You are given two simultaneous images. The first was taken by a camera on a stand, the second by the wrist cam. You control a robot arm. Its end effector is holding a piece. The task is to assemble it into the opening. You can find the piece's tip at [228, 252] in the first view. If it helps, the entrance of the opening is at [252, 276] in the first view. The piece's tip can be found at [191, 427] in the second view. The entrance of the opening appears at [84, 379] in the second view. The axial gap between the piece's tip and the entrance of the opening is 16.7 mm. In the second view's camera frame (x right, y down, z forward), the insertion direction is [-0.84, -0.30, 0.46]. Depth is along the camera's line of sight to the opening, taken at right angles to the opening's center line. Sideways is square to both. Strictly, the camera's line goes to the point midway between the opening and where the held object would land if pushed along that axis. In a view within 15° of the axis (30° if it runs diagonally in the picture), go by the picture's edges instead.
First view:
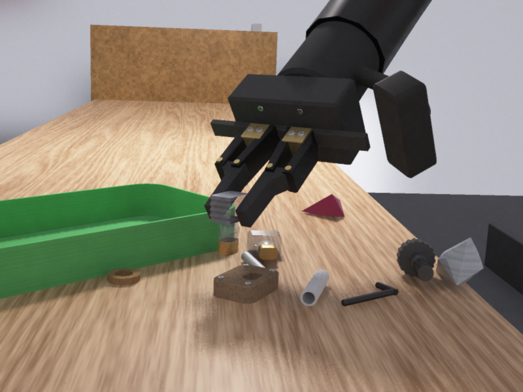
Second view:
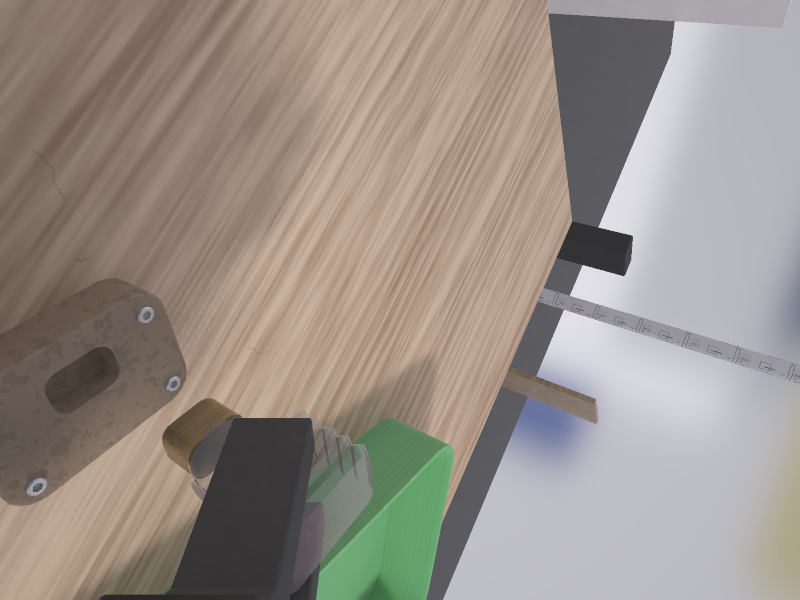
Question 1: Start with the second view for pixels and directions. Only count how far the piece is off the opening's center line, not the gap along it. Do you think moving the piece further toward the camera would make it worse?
No
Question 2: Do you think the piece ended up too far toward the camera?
No
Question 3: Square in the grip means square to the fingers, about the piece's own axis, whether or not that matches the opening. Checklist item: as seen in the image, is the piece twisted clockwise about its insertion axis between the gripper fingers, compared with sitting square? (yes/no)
No
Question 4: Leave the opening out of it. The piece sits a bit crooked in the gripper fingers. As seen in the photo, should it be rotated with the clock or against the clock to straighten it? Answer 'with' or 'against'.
with
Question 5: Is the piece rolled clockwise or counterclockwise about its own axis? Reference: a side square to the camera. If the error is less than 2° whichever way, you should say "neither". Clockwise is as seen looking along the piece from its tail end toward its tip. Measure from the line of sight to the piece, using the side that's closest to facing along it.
clockwise
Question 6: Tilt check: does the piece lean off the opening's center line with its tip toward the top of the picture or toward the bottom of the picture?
up
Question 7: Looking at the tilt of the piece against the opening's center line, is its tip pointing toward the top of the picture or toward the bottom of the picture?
up
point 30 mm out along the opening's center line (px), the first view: [253, 234]
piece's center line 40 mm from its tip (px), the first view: [230, 196]
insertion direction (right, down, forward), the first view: [-0.04, 0.98, 0.20]
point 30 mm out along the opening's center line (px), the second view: [177, 438]
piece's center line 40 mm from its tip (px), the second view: [326, 518]
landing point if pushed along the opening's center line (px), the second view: [144, 399]
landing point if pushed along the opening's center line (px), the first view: [227, 275]
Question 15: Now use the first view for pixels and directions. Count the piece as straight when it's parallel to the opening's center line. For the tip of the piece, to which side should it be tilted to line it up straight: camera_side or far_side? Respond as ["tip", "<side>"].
["tip", "far_side"]
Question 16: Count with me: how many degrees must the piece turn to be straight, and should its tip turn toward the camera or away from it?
2 degrees, away from the camera.
